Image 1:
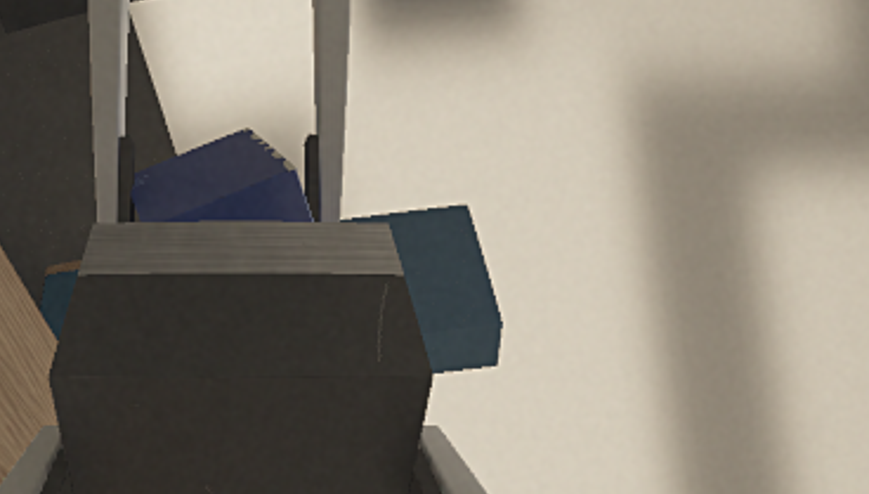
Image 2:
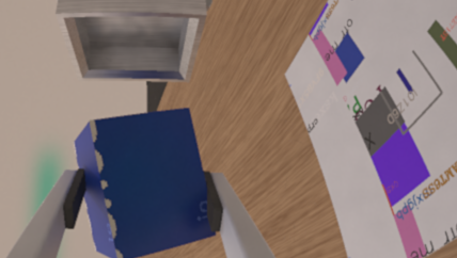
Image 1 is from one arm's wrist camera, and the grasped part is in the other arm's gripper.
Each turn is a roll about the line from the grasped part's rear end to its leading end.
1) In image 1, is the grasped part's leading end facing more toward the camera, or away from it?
Toward

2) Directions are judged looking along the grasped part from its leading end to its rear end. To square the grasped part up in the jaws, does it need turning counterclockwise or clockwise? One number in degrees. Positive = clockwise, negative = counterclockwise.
19
